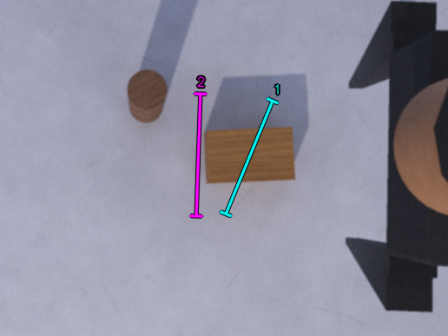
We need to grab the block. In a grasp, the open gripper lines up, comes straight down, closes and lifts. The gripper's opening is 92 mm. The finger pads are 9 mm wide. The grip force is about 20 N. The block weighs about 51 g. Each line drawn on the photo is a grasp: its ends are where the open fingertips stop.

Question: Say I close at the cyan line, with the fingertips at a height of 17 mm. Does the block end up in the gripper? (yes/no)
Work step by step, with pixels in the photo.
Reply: Open fingertips: [225, 213] and [272, 100]
Way in: clear.
The fingers overlap it by 18 mm from their tips.
Width at the pads: 47 mm
Once gripped, the pads press on it about 20° from head-on.
Weight: about 51 g
Center of mass: [248, 156], 1 mm horizontally from the middle of where it's gripped
The pads can hold that.
Answer: yes
